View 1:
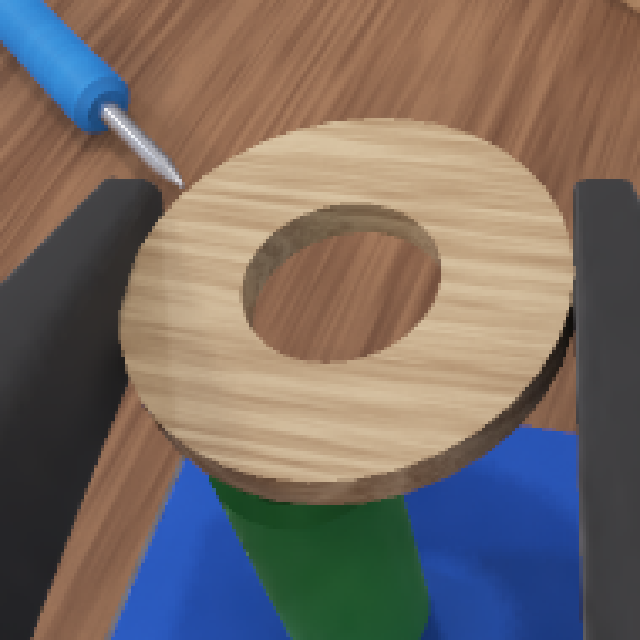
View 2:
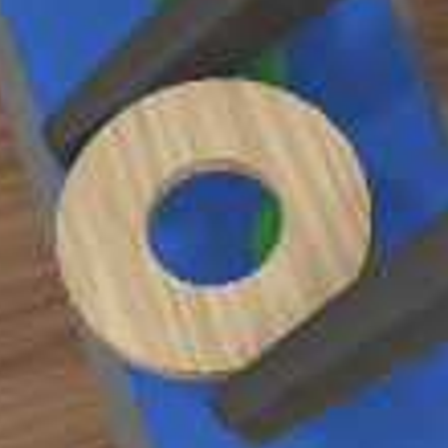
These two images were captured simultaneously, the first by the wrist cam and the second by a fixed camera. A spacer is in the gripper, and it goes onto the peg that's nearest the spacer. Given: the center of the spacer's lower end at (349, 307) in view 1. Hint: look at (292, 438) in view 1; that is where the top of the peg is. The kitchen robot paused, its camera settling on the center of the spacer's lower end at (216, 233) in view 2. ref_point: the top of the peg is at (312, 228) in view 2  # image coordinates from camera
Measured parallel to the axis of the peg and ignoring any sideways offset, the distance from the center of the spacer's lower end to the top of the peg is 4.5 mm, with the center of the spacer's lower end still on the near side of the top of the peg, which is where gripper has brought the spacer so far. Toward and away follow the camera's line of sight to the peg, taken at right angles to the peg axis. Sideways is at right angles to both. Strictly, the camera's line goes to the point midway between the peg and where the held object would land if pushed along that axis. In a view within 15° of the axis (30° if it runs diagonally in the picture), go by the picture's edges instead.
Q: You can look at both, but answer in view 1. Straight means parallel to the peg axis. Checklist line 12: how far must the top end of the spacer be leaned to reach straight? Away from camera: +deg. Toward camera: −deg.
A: -1.6°

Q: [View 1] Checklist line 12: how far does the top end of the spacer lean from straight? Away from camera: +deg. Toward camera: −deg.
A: 1.6°

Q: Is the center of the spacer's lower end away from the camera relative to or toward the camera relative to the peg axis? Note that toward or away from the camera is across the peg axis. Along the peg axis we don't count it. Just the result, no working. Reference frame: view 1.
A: Away

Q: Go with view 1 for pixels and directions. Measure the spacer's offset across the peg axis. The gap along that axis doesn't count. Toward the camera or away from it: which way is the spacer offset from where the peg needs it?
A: Away

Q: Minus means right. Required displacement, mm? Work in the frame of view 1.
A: 8.9 mm
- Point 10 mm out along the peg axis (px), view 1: (272, 380)
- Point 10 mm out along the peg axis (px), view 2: (306, 198)
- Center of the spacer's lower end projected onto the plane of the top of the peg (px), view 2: (220, 246)
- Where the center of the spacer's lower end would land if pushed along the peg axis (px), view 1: (355, 334)
